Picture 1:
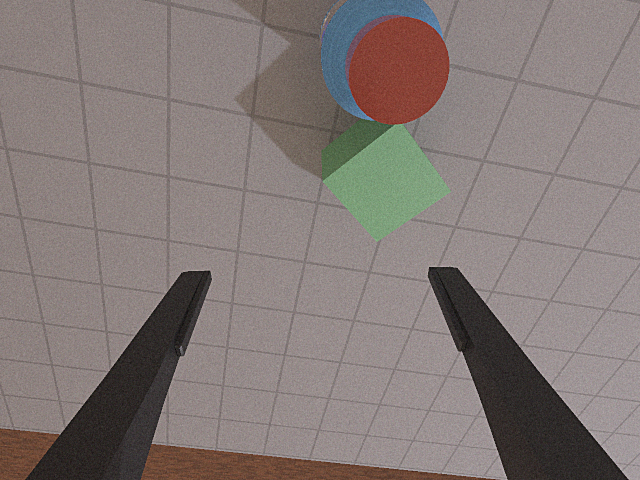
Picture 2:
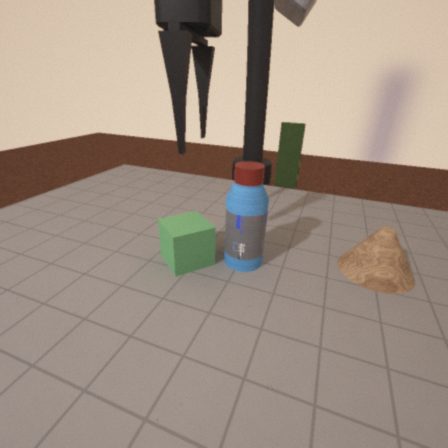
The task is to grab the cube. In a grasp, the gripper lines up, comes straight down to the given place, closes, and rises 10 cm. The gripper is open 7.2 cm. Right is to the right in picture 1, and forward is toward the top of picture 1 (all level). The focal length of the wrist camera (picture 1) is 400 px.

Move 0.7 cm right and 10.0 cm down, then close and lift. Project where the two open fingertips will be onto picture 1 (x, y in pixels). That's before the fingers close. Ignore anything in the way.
[264, 166] and [396, 164]

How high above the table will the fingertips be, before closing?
1.8 cm

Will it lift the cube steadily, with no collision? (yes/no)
no
